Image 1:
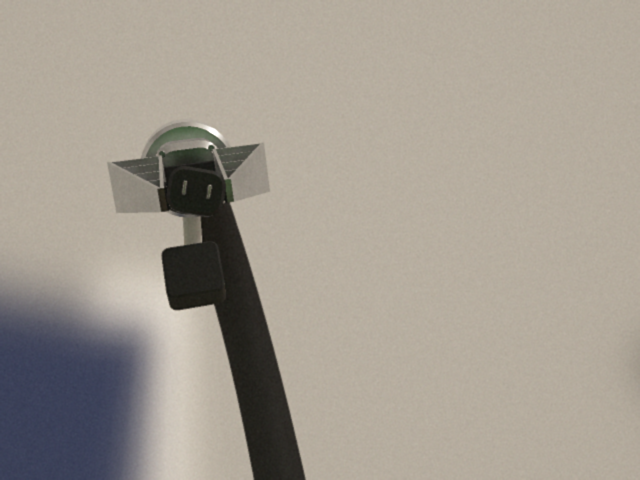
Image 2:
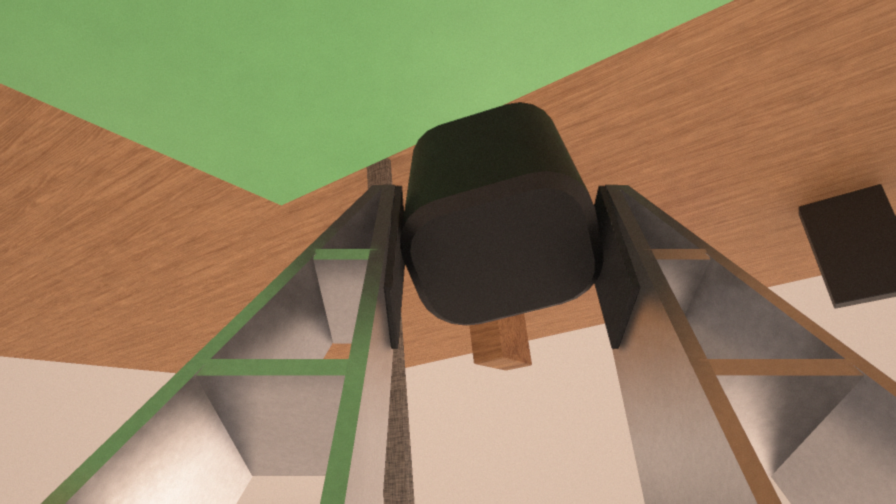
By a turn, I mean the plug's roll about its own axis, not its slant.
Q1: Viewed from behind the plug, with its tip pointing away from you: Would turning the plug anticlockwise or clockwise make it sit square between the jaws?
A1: clockwise
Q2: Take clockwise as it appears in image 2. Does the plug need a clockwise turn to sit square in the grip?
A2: yes
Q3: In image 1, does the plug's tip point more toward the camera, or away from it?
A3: toward
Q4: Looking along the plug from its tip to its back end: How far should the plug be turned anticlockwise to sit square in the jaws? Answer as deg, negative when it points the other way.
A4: 18
